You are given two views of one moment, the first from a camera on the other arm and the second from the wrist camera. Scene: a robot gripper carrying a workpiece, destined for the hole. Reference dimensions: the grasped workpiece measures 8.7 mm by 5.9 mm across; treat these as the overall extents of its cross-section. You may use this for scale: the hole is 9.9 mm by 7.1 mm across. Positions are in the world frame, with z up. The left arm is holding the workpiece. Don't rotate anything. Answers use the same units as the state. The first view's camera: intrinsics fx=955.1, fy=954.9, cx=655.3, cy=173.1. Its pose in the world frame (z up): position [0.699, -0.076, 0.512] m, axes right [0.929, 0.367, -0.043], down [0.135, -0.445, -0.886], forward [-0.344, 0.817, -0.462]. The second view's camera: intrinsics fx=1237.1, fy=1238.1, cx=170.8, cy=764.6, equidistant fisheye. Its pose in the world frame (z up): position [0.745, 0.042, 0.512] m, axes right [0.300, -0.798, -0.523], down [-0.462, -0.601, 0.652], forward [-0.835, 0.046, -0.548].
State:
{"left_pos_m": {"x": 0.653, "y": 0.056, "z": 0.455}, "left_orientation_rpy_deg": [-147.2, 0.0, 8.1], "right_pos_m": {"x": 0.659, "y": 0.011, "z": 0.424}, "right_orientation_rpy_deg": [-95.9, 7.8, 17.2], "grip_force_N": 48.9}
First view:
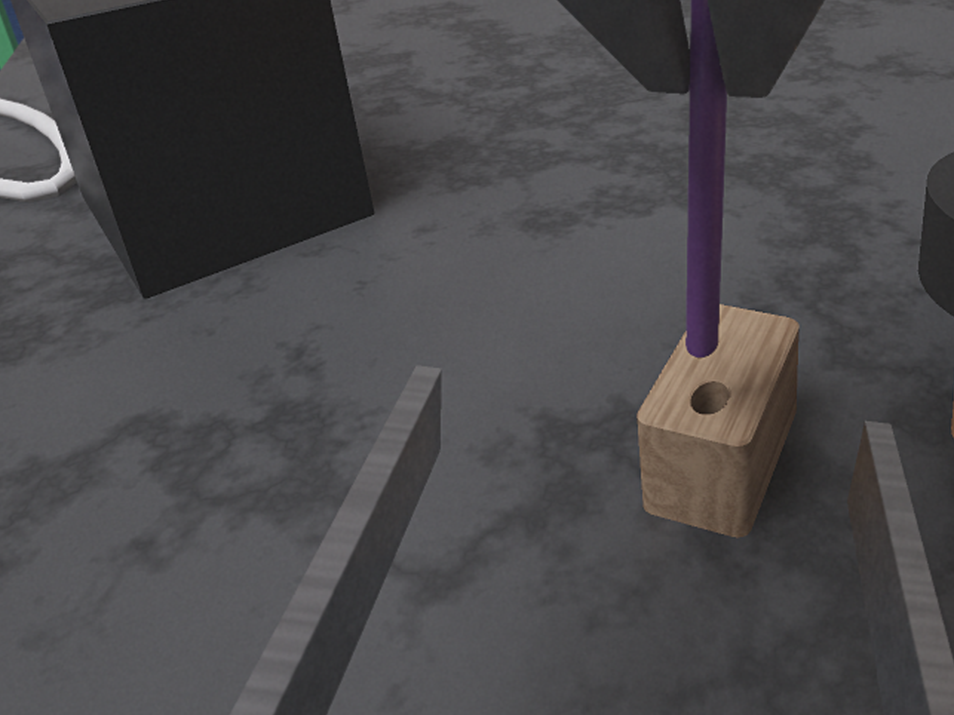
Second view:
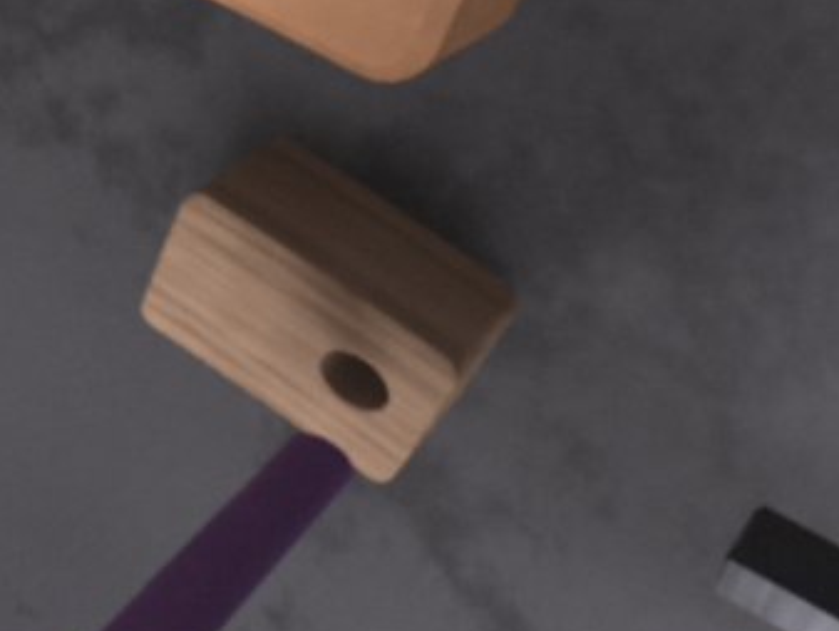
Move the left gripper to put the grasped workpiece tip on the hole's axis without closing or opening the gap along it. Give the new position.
{"x": 0.653, "y": 0.060, "z": 0.455}

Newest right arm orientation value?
[-95.9, 7.8, 17.2]
